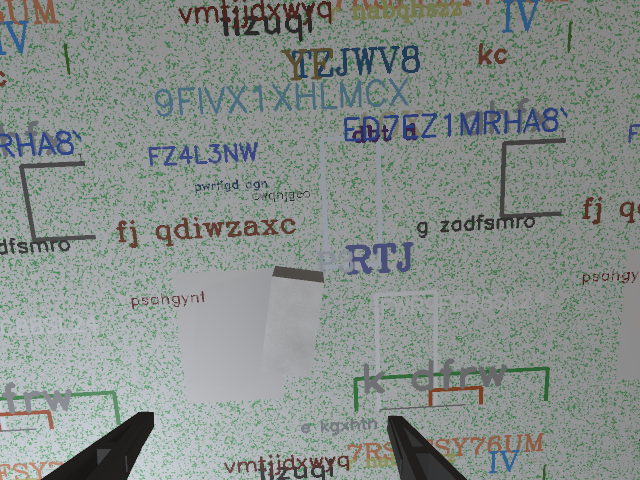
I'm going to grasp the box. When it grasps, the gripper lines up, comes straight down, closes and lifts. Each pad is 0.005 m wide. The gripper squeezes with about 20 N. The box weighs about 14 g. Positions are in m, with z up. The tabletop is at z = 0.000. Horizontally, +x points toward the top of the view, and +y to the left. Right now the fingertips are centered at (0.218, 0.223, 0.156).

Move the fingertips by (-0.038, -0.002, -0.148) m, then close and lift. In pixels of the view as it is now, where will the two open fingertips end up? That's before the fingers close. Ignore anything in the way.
(237, 339) and (350, 342)

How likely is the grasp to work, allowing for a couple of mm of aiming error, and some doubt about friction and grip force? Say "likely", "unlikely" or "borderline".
likely

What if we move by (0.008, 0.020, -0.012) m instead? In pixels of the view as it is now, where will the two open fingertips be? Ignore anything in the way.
(108, 377) and (326, 381)

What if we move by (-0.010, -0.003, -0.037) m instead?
(192, 387) and (377, 390)

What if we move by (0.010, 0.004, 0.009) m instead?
(128, 406) and (380, 410)
